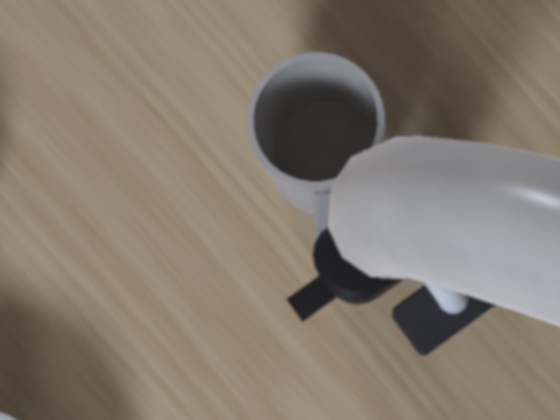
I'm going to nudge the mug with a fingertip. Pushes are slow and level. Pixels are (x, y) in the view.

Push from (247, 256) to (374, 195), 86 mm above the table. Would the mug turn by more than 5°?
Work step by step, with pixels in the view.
In the view, it goes mostly right.
The center of mass is at (324, 152). Projected to the push's height, it's at (319, 138).
The push's line passes below the center of mass.
Pushing right, below the center of mass, turns it counterclockwise.
Answer: Yes
